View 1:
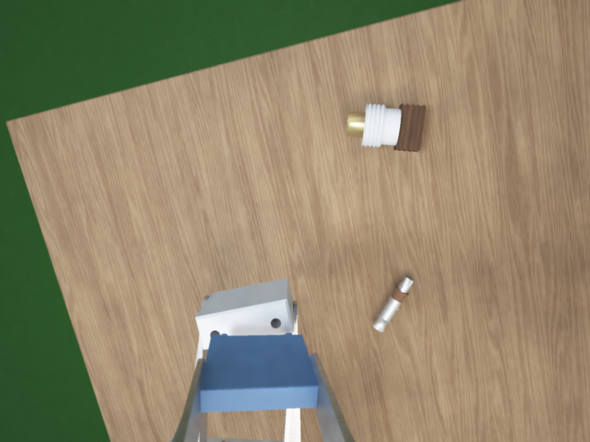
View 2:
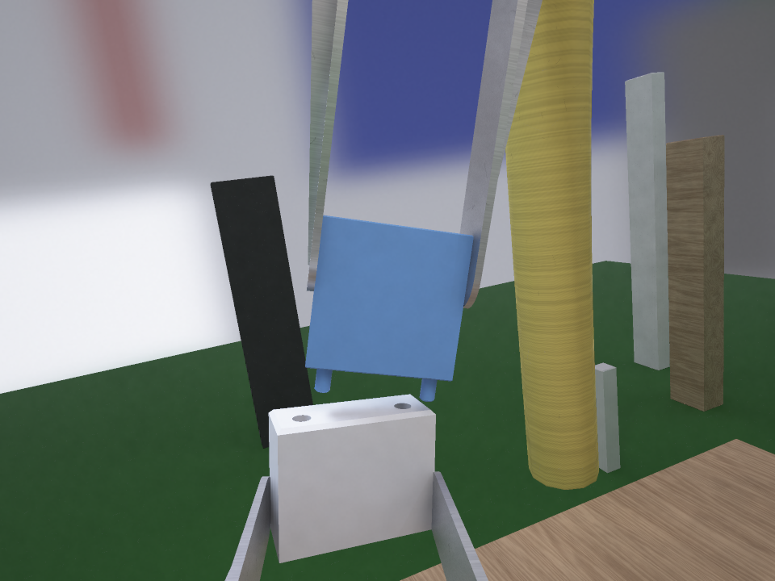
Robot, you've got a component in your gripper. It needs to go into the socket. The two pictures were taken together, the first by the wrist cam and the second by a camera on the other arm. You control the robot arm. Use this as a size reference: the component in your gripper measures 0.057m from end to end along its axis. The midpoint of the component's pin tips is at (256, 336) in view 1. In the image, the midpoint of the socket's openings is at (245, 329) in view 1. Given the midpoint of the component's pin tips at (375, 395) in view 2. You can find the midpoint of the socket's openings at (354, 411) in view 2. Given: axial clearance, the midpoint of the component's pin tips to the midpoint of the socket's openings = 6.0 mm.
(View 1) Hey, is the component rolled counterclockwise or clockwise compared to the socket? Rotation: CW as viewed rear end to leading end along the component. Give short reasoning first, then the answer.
Across its leading end, its midline runs from (219, 337) to (292, 336)
Matched to the socket, that would run from (220, 345) to (291, 327)
So it's rolled about 14° clockwise
=> clockwise

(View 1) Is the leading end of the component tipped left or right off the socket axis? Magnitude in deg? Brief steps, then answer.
Leading end at (256, 336)
50 mm back along its center line: (259, 389)
If it were straight, that would be at (245, 388)
The difference has a component of 13.7 px right
At about 2.34 px/mm, that's 13.7 / 2.34 = 5.9 mm
Its rear end leans asin(5.9 / 50) = 7° that way, so its leading end points left
=> left, 7°
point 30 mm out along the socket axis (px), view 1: (238, 354)
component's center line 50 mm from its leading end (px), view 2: (394, 247)
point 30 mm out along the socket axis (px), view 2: (354, 324)
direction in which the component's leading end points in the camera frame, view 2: [-0.13, 0.99, 0.10]
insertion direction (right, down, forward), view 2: [-0.01, 0.99, 0.11]
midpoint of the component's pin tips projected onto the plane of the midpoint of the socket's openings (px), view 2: (374, 412)
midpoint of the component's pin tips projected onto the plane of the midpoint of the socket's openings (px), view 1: (257, 332)
